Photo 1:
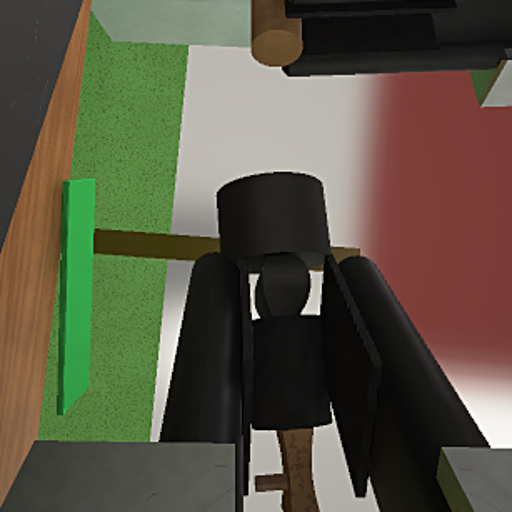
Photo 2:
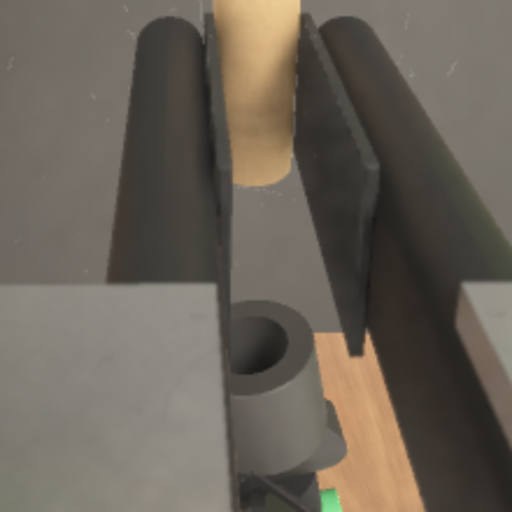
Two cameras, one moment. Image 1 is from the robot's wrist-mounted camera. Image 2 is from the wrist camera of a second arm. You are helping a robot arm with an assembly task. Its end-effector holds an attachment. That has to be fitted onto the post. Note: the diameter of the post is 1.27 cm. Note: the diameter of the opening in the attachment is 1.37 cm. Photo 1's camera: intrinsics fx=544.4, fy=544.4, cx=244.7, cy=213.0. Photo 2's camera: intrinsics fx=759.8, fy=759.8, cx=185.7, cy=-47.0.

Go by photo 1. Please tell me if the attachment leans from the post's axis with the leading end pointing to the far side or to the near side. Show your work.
If it were straight, the attachment would be seen about 61° from end-on
It's seen about 72° from end-on
Its rear end leans 72 - 61 = 11° to the far side, so its leading end points to the near side
Answer: Near side
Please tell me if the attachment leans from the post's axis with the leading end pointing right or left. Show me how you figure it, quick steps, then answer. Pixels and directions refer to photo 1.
Leading end at (269, 190)
50 mm back along its center line: (293, 440)
If it were straight, that would be at (271, 442)
The difference has a component of 22.6 px right
At about 5.52 px/mm, that's 22.6 / 5.52 = 4.1 mm
Its rear end leans asin(4.1 / 50) = 5° that way, so its leading end points left
Answer: Left
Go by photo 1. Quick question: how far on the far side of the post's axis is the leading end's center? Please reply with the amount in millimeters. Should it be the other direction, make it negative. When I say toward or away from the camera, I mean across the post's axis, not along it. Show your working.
Photo 1: leading end at (269, 190), post at (276, 49)
Photo 2: leading end at (249, 344), post at (250, 161)
Let g be the gap along the axis, d the offset away from photo 1's camera, and s the offset to the right in photo 1
s ≈ -2.0 mm
In photo 1 it looks 29.1 mm out along the axis: 0.73 g + 0.69 d + 0.01 s = 29.1
In photo 2 it looks 1.0 mm across the axis (right is positive): 1.0 d + 0.09 s = 1.0
Solving: g = 38.8 mm, d = 1.2 mm
Answer: 1.2
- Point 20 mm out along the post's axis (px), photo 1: (277, 115)
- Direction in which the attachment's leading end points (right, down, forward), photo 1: [-0.08, -0.96, 0.28]
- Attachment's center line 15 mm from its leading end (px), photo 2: (262, 413)
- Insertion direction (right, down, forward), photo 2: [0.00, -0.95, -0.32]
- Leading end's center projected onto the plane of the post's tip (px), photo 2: (257, 154)
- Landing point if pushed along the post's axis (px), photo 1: (268, 52)
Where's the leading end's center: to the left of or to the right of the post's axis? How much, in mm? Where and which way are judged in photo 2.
1.0 mm right
